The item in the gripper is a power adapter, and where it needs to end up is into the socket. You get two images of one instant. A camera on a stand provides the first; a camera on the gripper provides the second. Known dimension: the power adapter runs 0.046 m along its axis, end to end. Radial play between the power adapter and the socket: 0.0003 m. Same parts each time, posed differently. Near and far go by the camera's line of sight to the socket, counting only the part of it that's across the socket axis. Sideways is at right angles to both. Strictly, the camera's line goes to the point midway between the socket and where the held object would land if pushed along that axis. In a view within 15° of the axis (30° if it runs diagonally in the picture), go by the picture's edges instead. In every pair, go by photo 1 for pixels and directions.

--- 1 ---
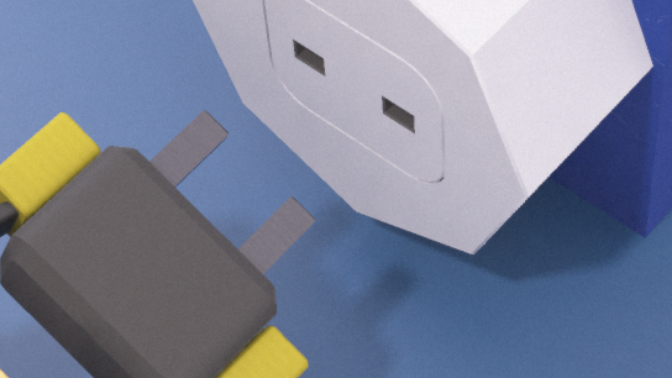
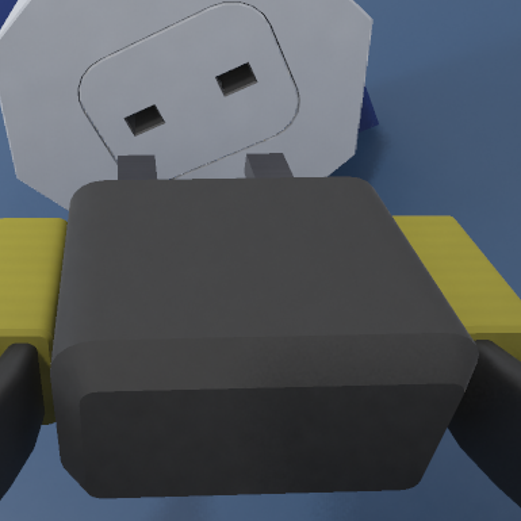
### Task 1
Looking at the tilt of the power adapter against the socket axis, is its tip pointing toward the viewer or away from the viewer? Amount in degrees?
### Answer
2 deg toward

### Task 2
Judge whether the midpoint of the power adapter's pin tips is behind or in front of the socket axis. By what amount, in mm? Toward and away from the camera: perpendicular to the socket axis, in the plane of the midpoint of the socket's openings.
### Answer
2 mm in front

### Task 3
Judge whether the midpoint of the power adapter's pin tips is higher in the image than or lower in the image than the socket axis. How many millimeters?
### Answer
1 mm higher

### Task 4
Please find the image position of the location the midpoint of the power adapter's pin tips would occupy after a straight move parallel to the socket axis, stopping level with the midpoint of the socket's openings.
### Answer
[352, 78]

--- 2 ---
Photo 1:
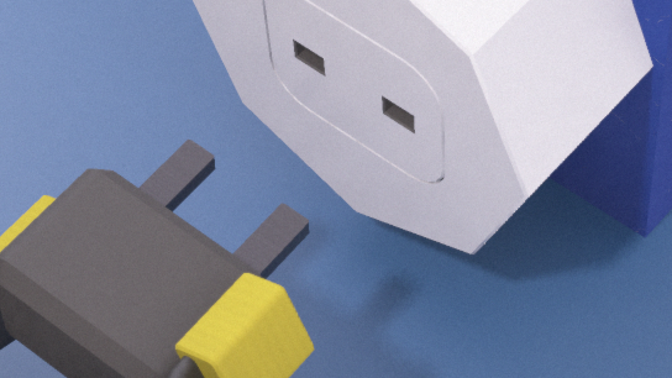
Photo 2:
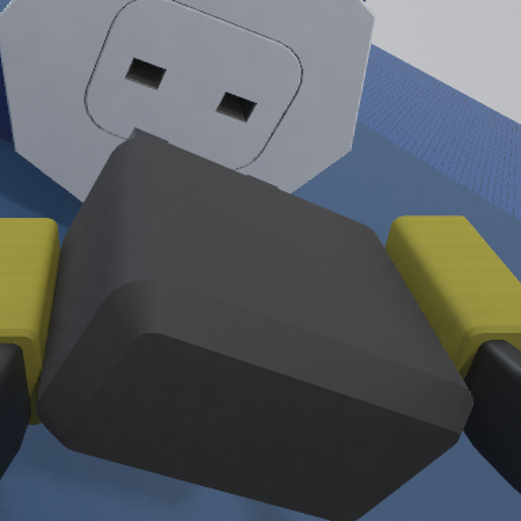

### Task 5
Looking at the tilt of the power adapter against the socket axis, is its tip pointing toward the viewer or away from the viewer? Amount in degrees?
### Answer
1 deg away

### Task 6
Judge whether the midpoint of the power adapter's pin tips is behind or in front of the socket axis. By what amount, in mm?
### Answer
0 mm

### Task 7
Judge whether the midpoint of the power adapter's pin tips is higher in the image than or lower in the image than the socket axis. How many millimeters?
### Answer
0 mm

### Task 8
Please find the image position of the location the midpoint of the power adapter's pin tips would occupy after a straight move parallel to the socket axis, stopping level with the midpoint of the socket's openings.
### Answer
[353, 86]

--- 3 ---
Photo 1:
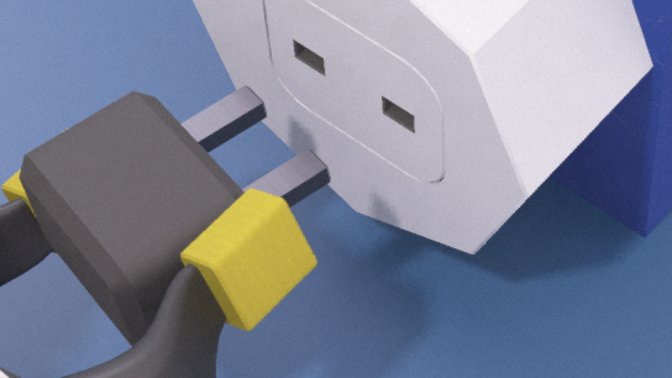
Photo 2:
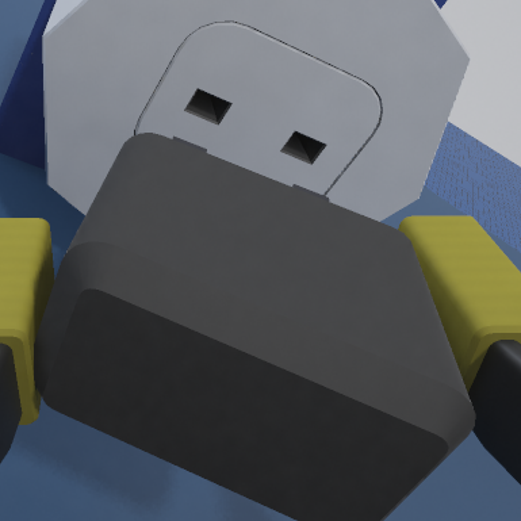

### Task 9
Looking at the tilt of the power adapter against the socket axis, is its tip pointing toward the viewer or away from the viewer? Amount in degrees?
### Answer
9 deg toward

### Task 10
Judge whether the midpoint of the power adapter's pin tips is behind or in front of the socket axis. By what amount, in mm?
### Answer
4 mm behind

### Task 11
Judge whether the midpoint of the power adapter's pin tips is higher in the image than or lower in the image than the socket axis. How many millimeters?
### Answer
2 mm higher

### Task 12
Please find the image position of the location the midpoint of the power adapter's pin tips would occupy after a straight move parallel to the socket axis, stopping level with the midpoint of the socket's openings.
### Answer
[338, 85]

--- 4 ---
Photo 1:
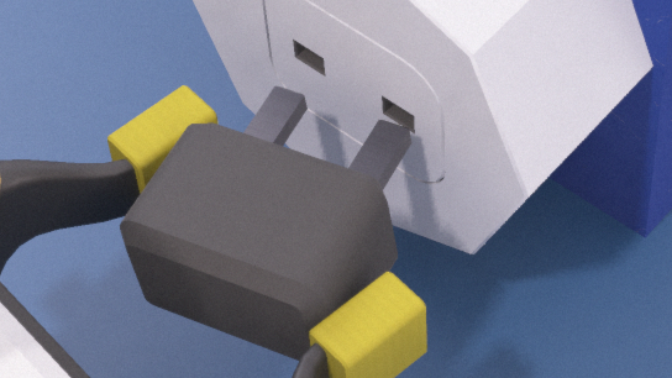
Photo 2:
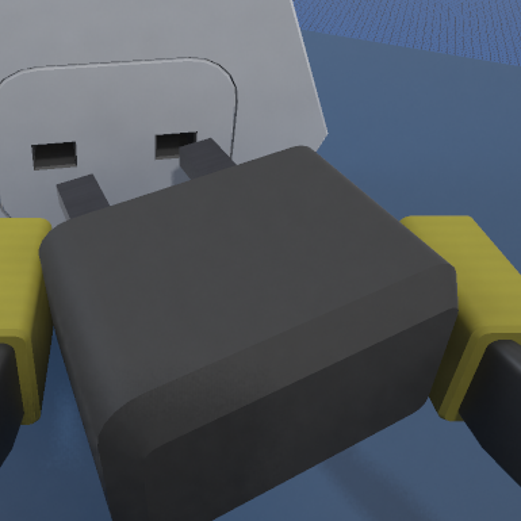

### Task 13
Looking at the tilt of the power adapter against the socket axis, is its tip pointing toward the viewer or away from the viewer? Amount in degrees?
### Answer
6 deg away

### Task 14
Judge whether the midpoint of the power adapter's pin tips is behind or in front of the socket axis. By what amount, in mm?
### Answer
2 mm in front

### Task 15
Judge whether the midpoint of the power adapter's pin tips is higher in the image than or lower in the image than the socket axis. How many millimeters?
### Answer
2 mm lower

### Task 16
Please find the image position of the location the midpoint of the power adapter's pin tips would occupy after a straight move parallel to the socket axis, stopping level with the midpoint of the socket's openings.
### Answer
[364, 92]
